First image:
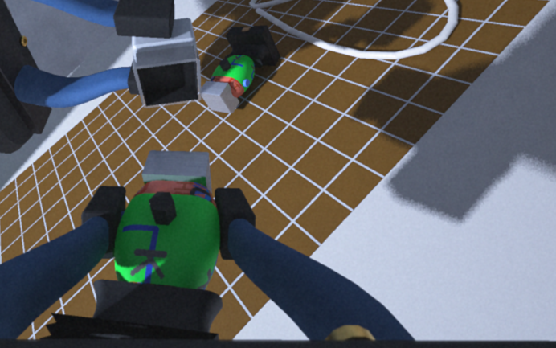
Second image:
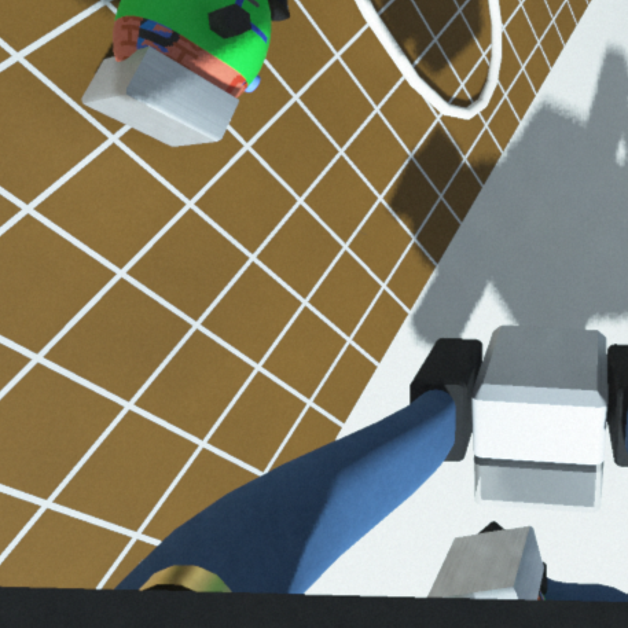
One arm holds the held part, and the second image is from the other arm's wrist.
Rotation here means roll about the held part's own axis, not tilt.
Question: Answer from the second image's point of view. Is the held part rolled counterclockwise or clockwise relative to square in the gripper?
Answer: clockwise

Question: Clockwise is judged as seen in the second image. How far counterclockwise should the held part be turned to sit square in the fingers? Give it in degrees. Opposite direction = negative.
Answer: 8

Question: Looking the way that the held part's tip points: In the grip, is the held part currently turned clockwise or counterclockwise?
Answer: counterclockwise
